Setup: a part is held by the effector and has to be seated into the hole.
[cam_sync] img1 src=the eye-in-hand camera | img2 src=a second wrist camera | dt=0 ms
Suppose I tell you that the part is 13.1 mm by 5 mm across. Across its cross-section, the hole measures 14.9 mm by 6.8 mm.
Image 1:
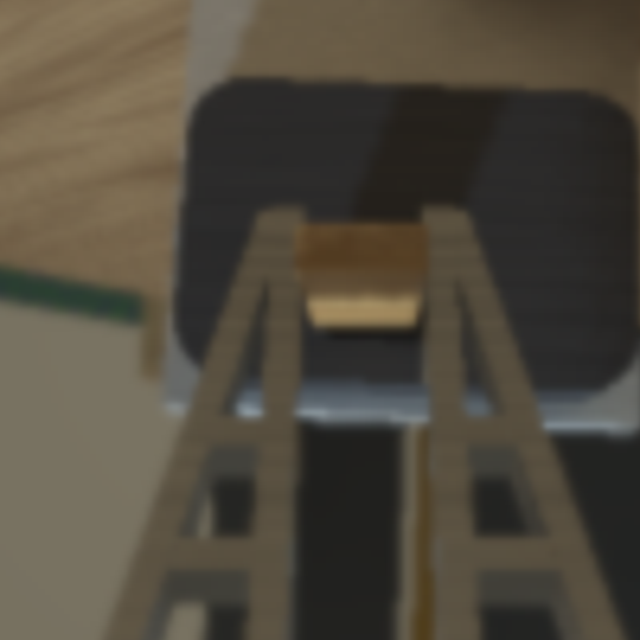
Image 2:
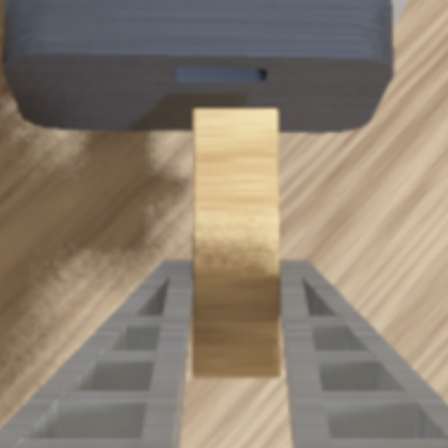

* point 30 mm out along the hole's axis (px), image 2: [219, 261]
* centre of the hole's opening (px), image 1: [382, 315]

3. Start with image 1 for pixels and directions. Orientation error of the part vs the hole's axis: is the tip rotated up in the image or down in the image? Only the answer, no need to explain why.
up

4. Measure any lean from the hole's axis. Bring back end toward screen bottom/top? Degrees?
Toward screen top, 4°
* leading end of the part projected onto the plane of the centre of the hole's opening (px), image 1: [364, 313]

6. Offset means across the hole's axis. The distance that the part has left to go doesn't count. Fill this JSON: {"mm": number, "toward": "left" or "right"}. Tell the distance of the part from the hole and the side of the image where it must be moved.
{"mm": 2.4, "toward": "right"}

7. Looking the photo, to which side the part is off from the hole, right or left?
Left
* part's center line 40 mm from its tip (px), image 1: [362, 250]
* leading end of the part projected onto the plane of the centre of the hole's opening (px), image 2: [235, 75]
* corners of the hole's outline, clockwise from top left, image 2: [172, 67], [268, 68], [265, 82], [172, 81]

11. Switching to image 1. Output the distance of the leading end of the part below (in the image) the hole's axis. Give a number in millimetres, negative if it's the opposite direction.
-0.2
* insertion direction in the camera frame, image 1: [0.00, 0.21, 0.98]
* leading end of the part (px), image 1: [364, 304]
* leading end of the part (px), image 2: [235, 114]
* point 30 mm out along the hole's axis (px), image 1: [386, 264]
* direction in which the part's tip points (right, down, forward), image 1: [0.00, 0.15, 0.99]
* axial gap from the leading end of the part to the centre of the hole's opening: 6.5 mm
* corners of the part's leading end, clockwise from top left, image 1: [312, 284], [415, 284], [415, 323], [312, 323]
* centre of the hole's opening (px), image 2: [219, 75]
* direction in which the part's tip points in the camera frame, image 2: [0.00, -0.96, 0.29]

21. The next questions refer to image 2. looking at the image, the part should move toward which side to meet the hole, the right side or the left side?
the left side
